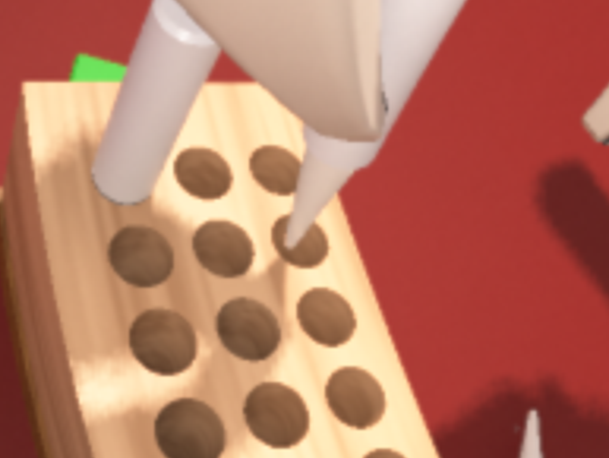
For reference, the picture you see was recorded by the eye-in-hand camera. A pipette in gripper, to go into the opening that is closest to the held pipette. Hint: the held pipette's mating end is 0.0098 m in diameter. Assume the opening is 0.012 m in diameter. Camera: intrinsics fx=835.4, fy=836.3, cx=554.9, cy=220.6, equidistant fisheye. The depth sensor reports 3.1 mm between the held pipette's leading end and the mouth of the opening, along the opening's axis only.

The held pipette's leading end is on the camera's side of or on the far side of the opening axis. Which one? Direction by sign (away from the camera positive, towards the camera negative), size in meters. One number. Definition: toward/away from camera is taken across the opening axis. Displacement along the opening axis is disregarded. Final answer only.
-0.0046
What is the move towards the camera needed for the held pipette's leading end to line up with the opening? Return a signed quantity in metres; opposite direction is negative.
-0.0046
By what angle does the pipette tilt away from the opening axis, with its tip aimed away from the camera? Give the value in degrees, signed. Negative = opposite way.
4
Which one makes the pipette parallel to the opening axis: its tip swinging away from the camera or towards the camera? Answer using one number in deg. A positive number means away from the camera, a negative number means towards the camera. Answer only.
-4
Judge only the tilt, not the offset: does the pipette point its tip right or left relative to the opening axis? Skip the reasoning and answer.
right
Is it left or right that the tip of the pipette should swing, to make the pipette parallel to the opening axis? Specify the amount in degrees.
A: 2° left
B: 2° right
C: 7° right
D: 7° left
D
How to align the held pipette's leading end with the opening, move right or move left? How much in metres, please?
right, 0.0012 m
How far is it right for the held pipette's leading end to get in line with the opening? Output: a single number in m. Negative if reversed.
0.0012
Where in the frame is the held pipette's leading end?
(289, 243)
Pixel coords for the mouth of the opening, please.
(300, 240)
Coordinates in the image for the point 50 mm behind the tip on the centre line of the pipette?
(379, 60)
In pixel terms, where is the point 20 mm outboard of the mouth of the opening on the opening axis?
(344, 183)
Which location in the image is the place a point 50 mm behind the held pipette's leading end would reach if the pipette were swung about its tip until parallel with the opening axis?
(424, 72)
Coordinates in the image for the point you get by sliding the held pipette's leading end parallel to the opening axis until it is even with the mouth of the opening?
(283, 252)
